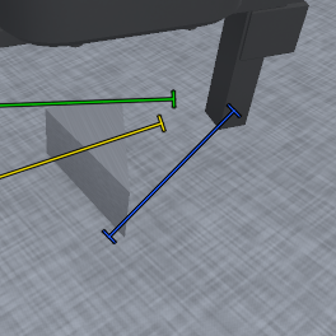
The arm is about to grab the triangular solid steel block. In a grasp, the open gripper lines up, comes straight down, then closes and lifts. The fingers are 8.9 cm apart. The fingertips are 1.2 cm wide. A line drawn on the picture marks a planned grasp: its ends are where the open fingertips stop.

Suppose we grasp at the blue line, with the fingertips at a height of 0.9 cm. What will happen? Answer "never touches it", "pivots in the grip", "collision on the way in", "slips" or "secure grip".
secure grip
